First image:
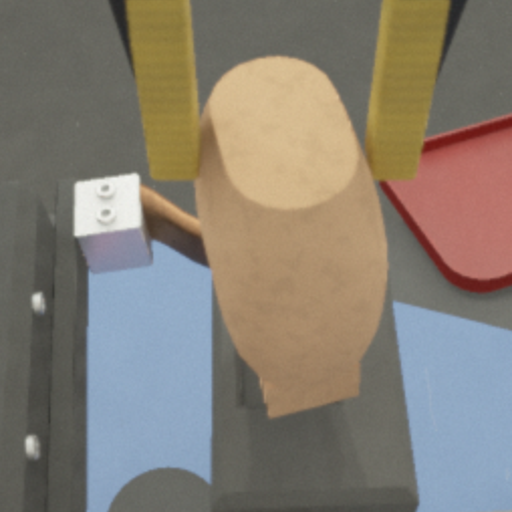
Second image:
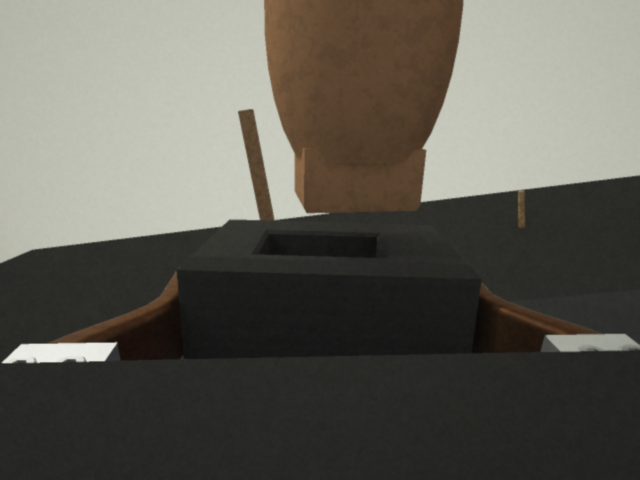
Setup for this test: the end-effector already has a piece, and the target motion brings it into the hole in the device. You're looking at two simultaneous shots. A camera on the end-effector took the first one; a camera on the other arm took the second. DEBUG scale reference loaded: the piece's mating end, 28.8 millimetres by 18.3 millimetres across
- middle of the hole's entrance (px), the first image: (286, 336)
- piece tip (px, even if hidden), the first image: (295, 346)
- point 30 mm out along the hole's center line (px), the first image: (288, 264)
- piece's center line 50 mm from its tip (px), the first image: (286, 208)
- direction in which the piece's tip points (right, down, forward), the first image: [0.05, 0.63, 0.77]
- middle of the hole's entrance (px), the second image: (322, 242)
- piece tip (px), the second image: (353, 203)
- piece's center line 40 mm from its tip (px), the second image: (362, 32)
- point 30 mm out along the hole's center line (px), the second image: (325, 124)
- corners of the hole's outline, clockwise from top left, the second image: (269, 230), (377, 233), (386, 257), (256, 253)
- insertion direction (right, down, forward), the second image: [-0.03, 0.96, 0.28]
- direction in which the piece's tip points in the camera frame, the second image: [-0.03, 0.94, 0.33]
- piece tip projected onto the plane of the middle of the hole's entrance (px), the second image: (351, 241)
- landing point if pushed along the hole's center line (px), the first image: (294, 368)
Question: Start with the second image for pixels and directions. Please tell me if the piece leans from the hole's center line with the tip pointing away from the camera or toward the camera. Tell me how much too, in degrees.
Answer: away, 3°
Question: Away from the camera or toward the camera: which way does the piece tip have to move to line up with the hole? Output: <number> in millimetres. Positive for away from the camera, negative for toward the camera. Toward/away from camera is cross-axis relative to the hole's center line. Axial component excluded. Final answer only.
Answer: -1.6
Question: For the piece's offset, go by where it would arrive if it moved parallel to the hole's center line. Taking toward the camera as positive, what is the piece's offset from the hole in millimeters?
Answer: -1.6 mm
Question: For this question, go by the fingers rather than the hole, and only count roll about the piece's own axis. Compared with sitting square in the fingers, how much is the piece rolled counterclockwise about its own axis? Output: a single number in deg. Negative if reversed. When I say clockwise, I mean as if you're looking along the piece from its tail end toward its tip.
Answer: 14
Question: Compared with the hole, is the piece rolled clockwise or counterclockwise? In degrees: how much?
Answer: counterclockwise, 12°
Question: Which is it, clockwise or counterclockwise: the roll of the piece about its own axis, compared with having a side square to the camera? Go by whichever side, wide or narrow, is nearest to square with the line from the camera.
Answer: counterclockwise
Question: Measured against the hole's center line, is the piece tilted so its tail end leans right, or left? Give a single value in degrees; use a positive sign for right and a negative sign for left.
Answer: 0
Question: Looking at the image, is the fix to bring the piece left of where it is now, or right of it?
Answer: The fix is to bring it left.
